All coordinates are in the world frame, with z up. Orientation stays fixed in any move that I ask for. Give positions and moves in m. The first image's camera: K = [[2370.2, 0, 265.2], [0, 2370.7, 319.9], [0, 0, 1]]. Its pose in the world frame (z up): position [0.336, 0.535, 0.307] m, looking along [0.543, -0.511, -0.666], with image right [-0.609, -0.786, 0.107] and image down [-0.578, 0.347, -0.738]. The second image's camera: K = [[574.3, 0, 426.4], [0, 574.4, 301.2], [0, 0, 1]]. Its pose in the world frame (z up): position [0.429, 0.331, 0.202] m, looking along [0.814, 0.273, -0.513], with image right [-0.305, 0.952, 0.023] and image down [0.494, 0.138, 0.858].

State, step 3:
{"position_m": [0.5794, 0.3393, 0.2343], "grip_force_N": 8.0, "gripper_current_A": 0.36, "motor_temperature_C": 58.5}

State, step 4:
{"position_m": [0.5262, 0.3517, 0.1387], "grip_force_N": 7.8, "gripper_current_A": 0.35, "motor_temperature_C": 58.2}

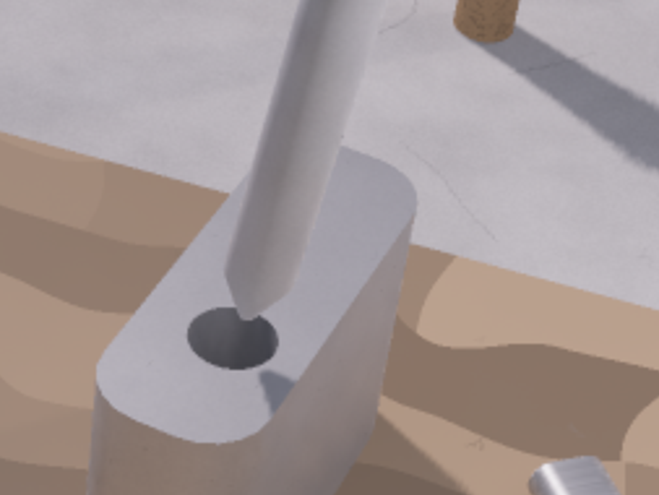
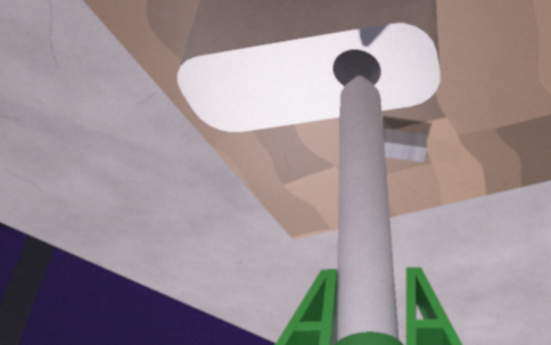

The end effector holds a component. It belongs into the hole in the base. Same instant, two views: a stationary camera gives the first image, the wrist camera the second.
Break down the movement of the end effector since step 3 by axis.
[-0.0532, 0.0124, -0.0956]
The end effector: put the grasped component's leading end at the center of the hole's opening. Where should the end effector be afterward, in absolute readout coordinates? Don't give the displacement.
[0.5293, 0.3512, 0.1308]
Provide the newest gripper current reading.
0.35 A
